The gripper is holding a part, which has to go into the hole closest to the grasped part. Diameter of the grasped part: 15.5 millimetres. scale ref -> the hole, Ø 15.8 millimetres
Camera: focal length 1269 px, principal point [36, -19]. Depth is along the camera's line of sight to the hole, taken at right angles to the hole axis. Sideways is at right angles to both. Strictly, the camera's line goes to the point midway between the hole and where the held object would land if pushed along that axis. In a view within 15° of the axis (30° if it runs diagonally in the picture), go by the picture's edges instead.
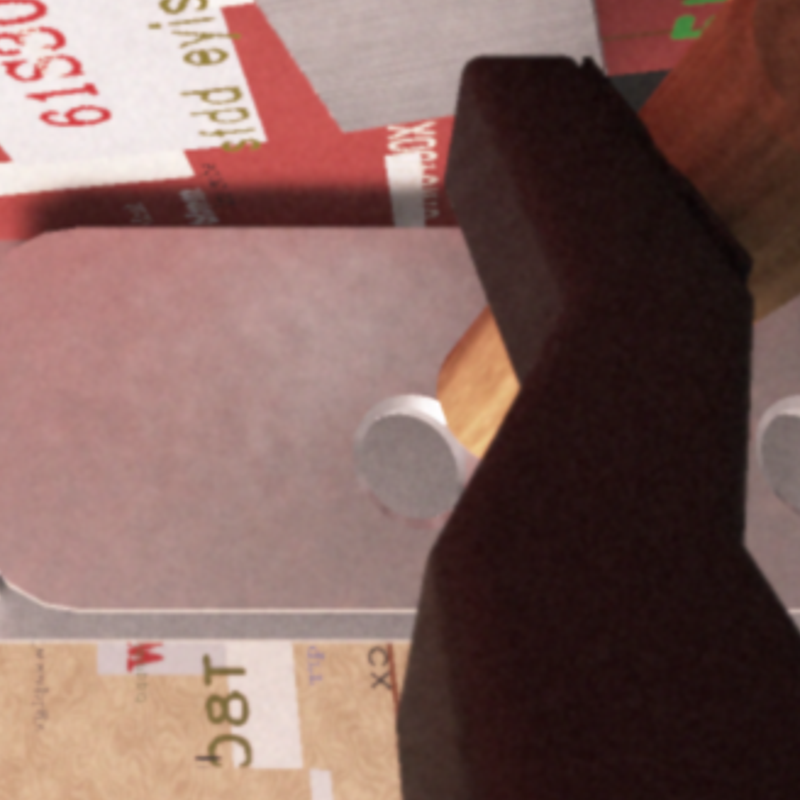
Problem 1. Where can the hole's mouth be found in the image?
[416, 460]

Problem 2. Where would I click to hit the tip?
[502, 399]

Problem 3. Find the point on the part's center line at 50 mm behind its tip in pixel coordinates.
[633, 279]

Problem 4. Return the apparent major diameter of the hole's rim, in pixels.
117 px

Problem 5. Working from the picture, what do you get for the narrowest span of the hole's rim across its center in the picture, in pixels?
100 px

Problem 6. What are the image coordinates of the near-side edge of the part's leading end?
[455, 427]

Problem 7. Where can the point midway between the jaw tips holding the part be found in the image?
[682, 126]

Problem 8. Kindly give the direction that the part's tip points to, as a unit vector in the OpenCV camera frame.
[0.10, 0.49, 0.87]

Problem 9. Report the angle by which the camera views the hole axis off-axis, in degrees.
18°

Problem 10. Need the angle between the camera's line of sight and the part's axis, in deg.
18°

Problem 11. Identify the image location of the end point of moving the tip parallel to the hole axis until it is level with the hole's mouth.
[406, 457]

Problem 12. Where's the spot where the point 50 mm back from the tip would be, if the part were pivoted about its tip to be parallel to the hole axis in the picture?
[692, 284]

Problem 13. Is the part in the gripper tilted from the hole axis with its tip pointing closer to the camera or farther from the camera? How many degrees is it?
farther, 5°

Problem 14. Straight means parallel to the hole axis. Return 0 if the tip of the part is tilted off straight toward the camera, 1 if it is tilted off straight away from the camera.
1

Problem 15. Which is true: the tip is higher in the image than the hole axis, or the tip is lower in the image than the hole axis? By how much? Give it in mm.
higher, 1 mm

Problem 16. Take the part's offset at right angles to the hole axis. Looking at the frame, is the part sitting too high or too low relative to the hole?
Too high

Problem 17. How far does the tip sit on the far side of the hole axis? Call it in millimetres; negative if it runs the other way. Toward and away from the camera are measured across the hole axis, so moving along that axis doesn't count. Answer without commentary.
-1

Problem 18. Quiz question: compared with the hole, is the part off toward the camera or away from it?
Toward it

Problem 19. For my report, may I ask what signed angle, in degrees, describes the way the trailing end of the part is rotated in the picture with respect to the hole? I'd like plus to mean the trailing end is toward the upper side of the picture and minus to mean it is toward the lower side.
+3°

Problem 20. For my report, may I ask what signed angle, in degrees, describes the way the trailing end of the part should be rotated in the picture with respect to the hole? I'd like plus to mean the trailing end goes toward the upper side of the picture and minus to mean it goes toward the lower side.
-3°
